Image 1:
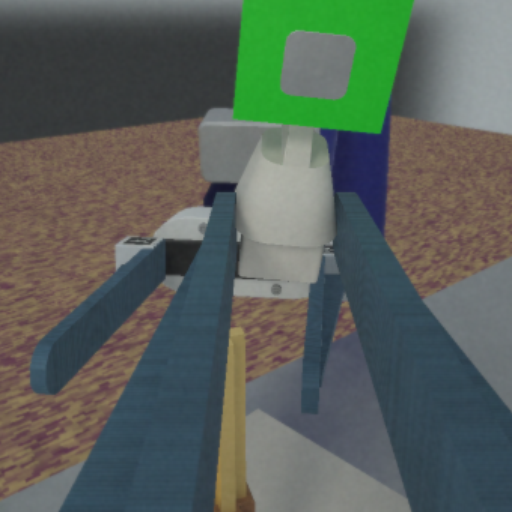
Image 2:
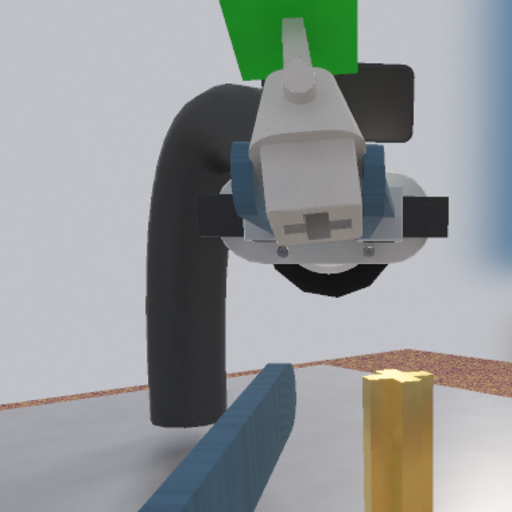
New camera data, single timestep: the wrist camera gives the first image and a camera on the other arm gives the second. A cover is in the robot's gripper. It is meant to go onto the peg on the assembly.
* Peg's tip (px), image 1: (219, 334)
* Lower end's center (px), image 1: (277, 254)
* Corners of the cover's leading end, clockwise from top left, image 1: (241, 227), (313, 233), (317, 284), (237, 277)
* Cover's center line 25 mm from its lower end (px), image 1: (291, 169)
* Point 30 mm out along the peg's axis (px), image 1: (217, 233)
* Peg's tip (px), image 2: (398, 375)
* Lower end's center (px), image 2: (317, 226)
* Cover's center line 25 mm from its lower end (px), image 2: (304, 116)
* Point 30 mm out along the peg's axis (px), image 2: (397, 219)
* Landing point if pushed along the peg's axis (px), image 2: (321, 366)
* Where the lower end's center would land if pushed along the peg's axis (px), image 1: (276, 359)
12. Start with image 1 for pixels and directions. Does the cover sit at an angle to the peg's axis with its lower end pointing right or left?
Left
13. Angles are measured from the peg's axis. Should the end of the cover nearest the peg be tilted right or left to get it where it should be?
right
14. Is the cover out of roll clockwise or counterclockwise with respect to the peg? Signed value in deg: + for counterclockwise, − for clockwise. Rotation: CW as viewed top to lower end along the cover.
-18
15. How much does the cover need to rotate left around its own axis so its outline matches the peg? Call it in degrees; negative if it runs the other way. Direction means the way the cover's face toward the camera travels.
-18
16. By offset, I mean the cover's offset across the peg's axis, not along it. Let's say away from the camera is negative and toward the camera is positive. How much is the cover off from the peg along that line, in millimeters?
+12.9 mm
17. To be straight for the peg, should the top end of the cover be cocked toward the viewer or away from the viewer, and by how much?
Away from the viewer, 19°
